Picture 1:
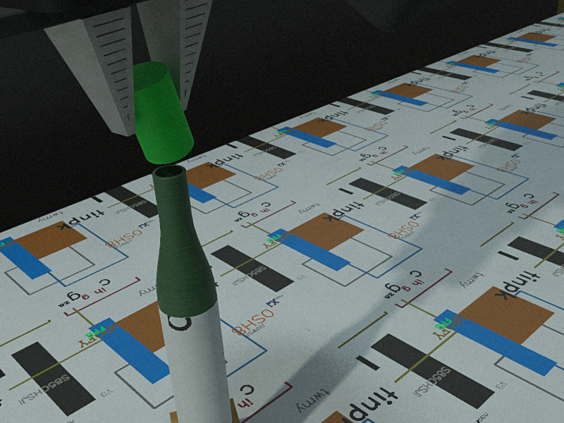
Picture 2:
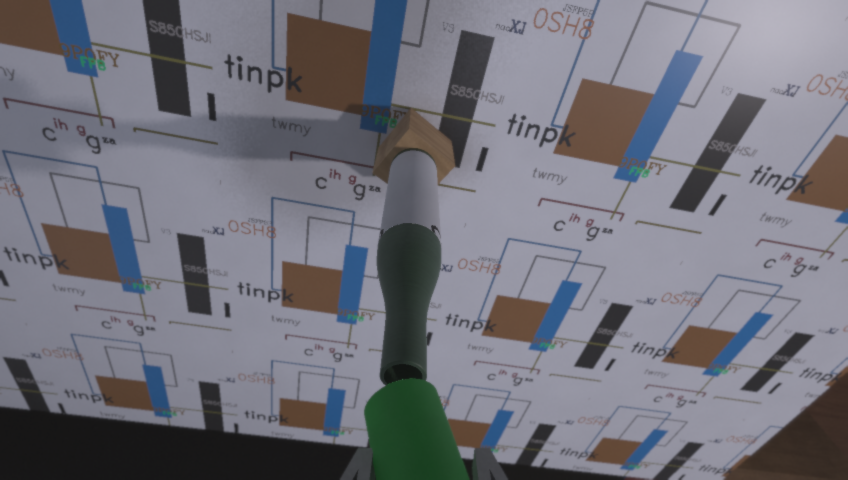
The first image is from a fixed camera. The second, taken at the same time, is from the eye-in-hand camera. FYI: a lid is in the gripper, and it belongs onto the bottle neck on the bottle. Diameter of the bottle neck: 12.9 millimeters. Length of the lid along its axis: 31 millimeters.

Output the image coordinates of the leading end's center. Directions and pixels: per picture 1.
(169, 148)

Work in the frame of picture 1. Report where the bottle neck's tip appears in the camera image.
(168, 171)

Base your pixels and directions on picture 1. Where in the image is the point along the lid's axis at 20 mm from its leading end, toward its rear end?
(151, 103)

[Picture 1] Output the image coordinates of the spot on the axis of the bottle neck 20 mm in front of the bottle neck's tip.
(161, 121)

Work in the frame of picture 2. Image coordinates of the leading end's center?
(401, 403)

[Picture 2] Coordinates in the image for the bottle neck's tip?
(403, 377)

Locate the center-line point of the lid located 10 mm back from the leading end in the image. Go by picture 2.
(411, 440)

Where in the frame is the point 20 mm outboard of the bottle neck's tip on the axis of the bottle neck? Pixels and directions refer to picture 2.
(399, 448)

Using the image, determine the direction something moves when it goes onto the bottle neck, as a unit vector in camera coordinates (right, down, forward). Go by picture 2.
[0.00, -0.55, 0.83]

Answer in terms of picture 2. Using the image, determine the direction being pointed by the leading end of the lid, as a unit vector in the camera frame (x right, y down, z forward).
[-0.27, -0.53, 0.80]

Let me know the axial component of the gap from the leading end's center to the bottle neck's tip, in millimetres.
9.8

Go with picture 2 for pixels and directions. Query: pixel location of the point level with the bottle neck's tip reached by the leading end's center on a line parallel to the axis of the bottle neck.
(403, 371)

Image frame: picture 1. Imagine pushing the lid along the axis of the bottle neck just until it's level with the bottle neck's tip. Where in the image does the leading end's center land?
(173, 172)

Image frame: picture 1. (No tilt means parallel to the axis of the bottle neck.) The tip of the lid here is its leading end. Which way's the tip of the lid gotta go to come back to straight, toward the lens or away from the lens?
Toward

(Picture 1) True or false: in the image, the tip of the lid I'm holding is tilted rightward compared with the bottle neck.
True

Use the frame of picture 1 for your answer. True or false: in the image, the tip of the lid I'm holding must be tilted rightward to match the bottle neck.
False

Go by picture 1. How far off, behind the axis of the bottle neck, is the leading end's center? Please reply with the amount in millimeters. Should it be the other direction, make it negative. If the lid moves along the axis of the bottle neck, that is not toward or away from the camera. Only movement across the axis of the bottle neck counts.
-1.7

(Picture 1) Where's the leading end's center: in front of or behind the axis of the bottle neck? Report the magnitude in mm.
1.7 mm in front
